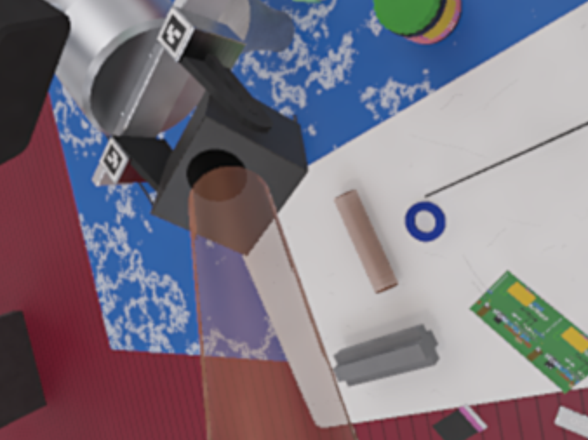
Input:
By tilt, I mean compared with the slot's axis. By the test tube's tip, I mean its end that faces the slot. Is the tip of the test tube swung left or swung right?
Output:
It's swung left.
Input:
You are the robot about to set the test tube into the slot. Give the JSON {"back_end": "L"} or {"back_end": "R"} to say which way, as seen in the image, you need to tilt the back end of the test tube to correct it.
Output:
{"back_end": "L"}
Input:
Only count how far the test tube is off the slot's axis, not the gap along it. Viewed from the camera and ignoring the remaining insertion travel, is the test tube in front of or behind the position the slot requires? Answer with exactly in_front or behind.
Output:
in_front
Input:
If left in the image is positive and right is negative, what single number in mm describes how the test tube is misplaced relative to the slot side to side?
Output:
-5.3 mm
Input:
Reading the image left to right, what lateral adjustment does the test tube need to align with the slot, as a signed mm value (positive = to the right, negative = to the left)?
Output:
-5.3 mm
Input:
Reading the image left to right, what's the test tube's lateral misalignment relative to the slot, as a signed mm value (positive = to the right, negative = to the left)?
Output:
+5.3 mm
